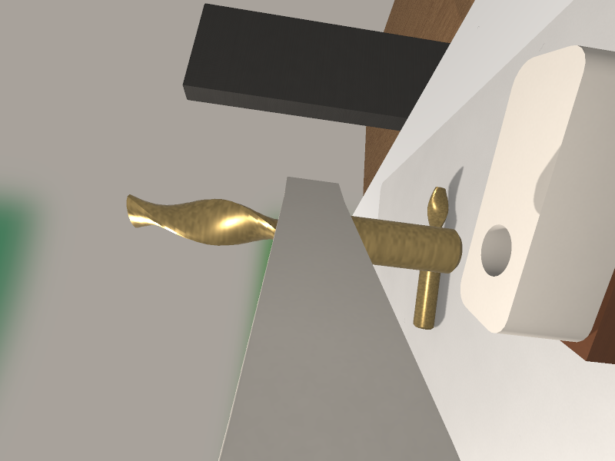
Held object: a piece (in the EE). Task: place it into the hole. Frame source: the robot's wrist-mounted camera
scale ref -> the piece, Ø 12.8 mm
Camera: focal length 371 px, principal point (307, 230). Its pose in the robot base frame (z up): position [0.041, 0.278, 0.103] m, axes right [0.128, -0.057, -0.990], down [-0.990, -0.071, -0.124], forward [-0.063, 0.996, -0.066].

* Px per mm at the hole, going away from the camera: 1.9
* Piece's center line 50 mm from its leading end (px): (279, 229)

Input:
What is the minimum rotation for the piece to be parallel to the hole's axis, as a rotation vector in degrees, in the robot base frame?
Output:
[0, 0, 0]

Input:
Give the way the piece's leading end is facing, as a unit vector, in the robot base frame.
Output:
[0.00, 0.00, -1.00]
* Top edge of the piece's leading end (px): (455, 233)
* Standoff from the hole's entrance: 14.1 mm
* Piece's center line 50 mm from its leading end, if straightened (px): (279, 229)
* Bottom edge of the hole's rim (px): (492, 276)
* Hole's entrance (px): (495, 250)

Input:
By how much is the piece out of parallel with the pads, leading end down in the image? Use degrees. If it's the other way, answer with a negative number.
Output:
0

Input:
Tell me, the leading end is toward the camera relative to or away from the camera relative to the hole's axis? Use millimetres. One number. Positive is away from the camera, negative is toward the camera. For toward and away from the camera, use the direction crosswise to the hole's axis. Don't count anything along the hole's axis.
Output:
-3.3
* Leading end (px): (453, 251)
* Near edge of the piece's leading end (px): (462, 252)
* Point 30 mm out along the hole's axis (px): (396, 237)

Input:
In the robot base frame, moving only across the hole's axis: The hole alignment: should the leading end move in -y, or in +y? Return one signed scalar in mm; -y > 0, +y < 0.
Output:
-3.4
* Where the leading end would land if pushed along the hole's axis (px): (500, 257)
